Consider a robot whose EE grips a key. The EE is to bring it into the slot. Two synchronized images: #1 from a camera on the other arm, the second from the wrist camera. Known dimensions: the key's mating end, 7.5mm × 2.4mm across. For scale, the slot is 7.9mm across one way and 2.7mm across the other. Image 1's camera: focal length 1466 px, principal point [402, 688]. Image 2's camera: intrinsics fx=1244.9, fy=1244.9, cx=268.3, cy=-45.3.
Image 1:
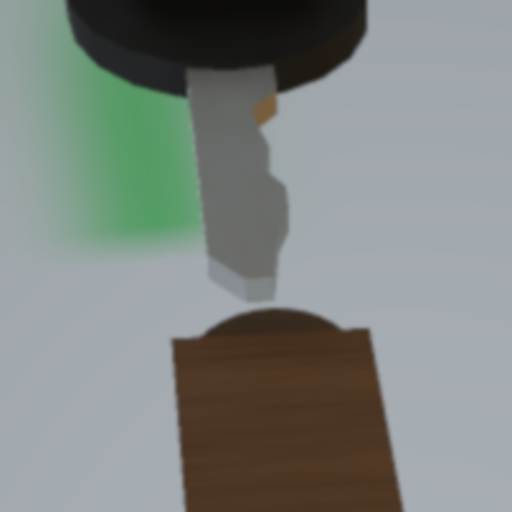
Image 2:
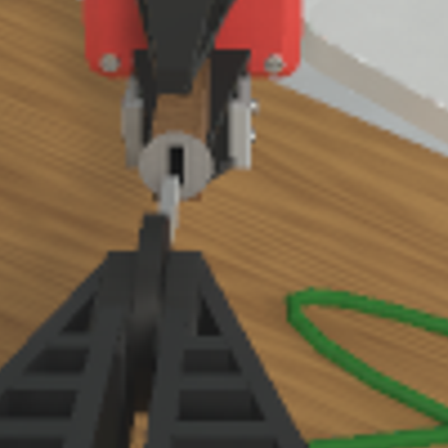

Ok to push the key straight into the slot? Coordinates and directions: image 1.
Yes. It's lined up and straight, so push it straight in.
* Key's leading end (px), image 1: [259, 290]
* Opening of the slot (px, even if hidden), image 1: [272, 378]
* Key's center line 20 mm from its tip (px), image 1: [237, 130]
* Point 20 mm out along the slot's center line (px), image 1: [249, 203]
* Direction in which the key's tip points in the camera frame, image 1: [0.15, 0.83, -0.54]
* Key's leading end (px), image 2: [172, 188]
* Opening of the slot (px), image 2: [176, 166]
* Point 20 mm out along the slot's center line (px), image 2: [168, 216]
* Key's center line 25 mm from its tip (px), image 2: [161, 258]
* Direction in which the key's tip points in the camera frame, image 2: [-0.01, -0.26, 0.97]
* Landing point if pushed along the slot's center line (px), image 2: [175, 165]
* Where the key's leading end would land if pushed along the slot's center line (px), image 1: [271, 378]
